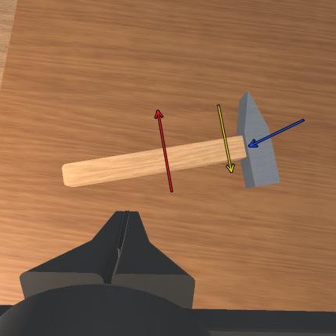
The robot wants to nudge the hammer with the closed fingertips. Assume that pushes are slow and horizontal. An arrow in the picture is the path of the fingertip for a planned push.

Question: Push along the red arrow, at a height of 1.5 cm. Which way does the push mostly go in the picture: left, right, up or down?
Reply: up

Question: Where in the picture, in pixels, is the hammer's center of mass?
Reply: [243, 150]

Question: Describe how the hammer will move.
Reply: It slides, and turns clockwise by about 40° (seen from above).
